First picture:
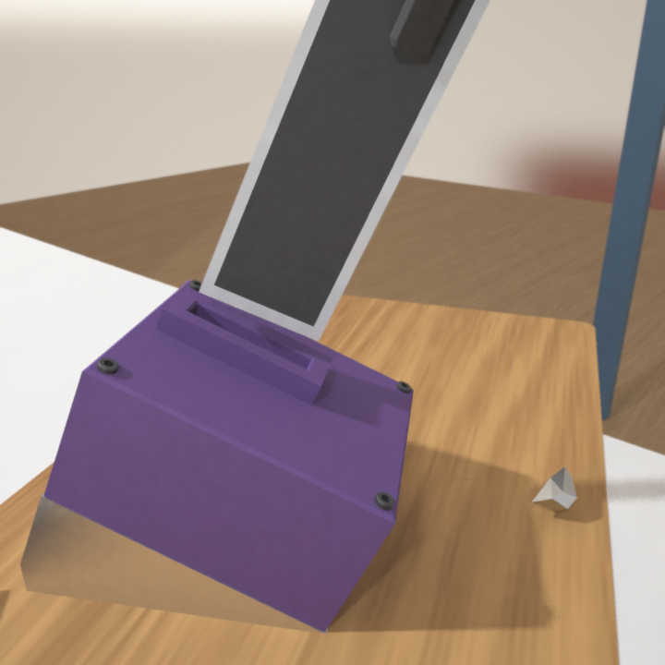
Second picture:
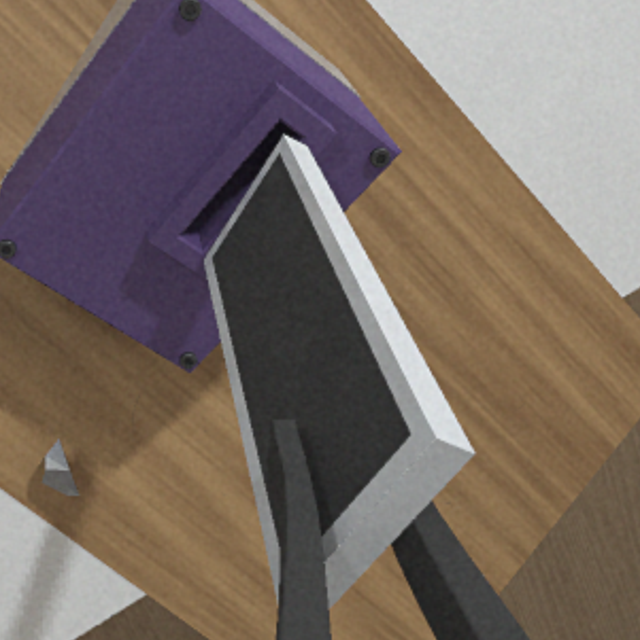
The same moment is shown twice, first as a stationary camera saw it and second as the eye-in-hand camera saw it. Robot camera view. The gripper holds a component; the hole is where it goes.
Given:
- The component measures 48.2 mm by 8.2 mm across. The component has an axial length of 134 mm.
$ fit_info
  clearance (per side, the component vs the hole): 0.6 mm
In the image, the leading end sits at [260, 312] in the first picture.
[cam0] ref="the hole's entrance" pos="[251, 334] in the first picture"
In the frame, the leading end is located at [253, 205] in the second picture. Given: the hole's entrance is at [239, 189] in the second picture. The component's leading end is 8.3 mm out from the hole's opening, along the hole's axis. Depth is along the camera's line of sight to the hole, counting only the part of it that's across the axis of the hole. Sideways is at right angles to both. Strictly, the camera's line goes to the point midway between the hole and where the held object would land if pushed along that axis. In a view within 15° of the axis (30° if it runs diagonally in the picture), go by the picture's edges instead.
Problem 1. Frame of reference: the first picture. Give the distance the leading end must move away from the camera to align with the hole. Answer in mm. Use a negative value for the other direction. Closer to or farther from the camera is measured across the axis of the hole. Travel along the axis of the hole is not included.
-4

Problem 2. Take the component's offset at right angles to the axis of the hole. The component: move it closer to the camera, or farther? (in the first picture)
Closer

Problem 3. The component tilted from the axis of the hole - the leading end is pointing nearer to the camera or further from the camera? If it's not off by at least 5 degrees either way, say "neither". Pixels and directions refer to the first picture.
neither

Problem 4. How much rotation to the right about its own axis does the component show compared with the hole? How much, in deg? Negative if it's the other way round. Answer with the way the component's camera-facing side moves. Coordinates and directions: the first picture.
9.6

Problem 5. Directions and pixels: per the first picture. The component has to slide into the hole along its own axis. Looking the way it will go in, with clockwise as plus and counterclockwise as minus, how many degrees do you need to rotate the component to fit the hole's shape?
+9.6°

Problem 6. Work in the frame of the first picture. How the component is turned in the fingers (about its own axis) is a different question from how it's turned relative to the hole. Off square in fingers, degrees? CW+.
+27.2°

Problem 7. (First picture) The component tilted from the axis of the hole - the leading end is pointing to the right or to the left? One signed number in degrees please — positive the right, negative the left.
-0.6
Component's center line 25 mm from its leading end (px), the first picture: [286, 256]
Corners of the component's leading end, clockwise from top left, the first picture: [203, 283], [318, 331], [318, 341], [198, 292]
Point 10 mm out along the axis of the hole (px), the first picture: [261, 313]
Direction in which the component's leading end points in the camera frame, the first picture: [-0.42, 0.81, 0.41]
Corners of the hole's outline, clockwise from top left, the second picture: [280, 121], [303, 138], [202, 251], [180, 237]
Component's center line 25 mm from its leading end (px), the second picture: [267, 243]
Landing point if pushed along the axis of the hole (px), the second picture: [249, 194]
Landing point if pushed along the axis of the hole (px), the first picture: [253, 330]

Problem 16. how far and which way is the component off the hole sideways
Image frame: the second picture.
2 mm right
